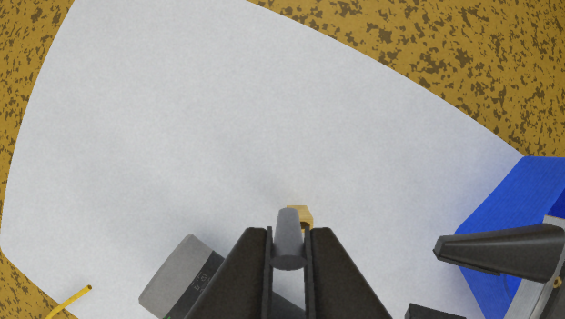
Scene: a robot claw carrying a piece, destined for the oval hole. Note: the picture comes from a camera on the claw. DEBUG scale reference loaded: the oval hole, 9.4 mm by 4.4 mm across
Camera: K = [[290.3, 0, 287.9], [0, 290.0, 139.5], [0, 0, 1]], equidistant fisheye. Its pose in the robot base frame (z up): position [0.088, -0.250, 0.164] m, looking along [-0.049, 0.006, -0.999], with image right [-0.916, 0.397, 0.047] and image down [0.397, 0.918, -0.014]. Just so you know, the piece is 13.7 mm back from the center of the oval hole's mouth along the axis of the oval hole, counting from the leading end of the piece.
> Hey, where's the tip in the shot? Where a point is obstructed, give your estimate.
(288, 211)

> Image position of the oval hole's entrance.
(301, 225)

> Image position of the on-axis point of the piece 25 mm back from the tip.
(288, 224)

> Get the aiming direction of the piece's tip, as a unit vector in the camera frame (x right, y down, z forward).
[0.00, 0.05, 1.00]

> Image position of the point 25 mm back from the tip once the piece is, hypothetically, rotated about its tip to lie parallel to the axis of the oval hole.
(291, 227)

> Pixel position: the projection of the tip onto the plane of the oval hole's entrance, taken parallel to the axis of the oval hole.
(287, 205)

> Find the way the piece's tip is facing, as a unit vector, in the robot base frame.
[-0.03, 0.05, -1.00]

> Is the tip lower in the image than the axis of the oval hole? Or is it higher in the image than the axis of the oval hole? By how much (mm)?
Higher, 10.8 mm

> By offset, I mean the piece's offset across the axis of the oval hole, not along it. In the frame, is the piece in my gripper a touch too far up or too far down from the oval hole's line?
up

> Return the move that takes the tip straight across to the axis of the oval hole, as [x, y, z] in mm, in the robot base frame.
[-2.3, 12.8, 0.0]

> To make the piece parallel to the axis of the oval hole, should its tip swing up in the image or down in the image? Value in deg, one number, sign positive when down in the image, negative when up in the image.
-2

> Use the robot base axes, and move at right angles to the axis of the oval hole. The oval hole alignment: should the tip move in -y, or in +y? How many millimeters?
+y, 12.8 mm

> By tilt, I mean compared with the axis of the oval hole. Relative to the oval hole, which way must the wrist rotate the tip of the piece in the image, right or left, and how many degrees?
Left, 3 degrees

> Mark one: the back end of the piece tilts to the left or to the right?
left

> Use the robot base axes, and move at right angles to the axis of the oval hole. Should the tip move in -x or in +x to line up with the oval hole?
-x
